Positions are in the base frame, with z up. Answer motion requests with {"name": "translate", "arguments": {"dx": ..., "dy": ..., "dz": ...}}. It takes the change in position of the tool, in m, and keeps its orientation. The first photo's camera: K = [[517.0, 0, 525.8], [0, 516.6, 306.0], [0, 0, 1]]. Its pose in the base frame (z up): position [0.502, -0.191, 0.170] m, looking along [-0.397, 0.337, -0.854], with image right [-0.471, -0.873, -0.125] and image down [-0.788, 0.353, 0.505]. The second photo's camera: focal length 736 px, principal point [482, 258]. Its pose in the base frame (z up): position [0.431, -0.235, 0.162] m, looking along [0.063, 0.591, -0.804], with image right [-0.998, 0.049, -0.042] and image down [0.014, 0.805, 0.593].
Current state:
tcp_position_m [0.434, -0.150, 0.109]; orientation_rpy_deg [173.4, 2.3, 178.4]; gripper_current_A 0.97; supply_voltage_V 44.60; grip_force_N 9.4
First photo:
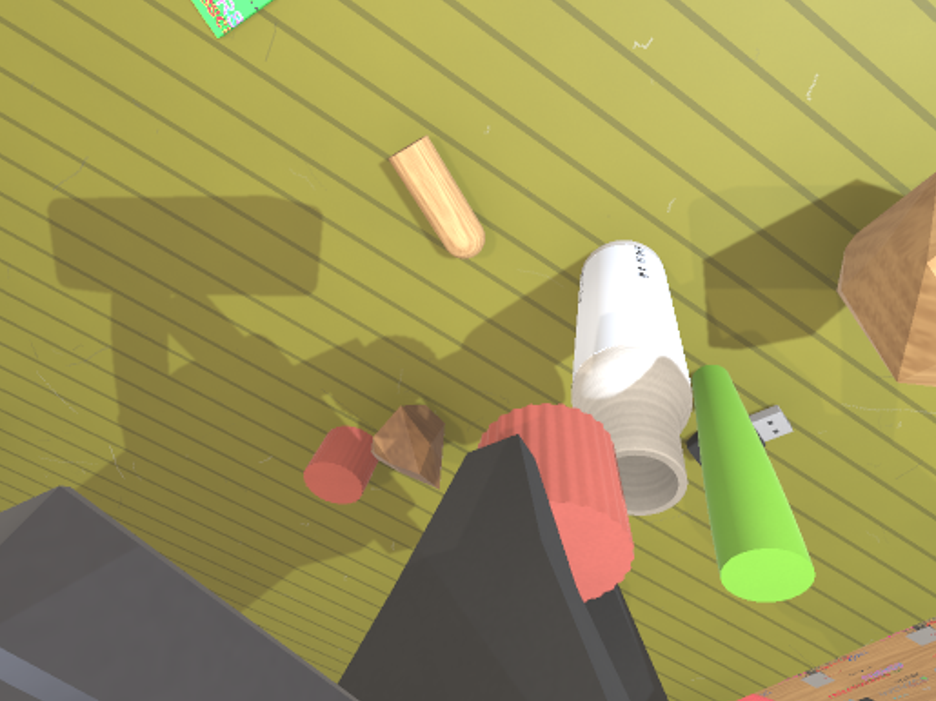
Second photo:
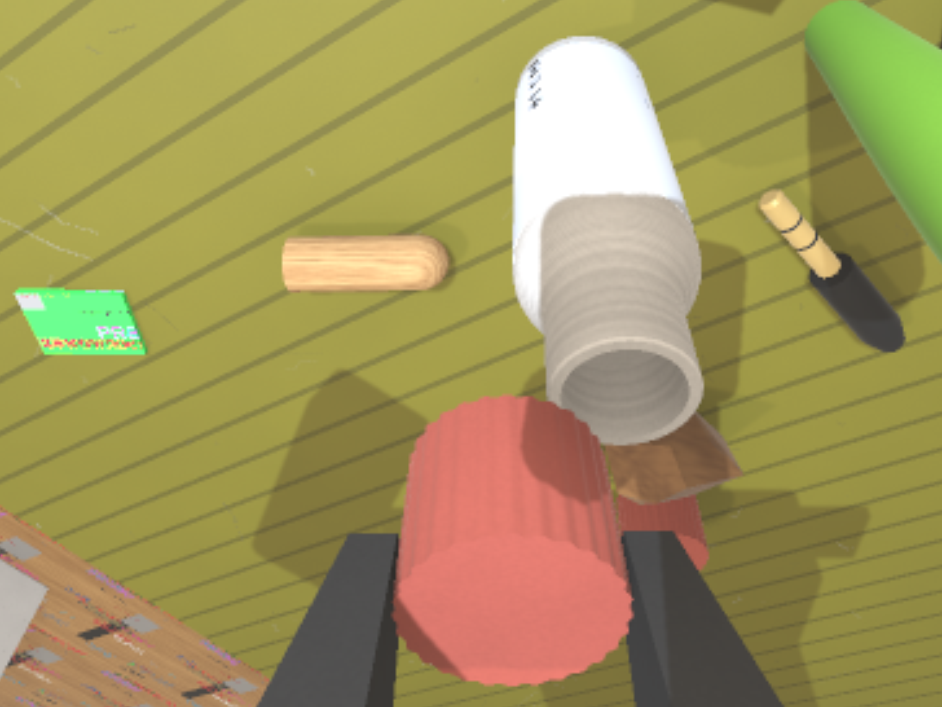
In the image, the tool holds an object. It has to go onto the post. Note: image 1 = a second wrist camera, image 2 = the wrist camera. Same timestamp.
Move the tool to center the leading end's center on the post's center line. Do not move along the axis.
{"name": "translate", "arguments": {"dx": -0.016, "dy": -0.013, "dz": 0.000}}
